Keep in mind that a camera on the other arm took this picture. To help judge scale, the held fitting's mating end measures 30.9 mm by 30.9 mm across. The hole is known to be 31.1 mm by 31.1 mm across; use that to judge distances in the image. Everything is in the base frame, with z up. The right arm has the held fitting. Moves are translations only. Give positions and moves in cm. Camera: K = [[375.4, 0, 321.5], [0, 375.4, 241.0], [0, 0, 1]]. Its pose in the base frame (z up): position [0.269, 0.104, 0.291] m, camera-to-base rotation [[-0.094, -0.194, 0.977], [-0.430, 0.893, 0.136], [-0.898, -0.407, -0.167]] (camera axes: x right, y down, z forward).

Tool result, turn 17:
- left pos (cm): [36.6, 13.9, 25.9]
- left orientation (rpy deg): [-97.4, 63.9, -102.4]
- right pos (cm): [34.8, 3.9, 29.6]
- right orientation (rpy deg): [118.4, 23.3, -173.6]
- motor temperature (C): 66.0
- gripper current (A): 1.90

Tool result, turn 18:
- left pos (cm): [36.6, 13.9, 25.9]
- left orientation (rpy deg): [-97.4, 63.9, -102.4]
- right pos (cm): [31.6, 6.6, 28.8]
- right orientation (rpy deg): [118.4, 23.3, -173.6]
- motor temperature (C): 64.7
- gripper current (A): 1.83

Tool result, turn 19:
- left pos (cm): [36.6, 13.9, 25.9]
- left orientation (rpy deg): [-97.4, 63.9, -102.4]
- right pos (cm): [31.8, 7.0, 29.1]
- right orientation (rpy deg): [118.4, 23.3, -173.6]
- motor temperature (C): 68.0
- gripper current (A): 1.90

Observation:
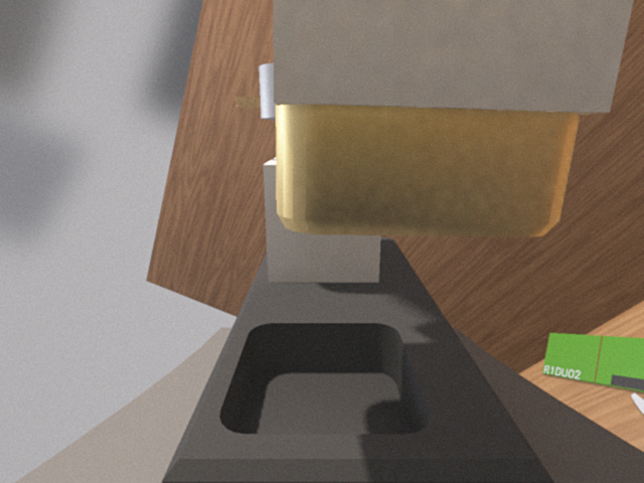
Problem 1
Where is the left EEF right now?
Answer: [36.6, 13.9, 25.9]
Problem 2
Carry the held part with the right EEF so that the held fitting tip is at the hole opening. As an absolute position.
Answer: [32.7, 10.0, 28.6]
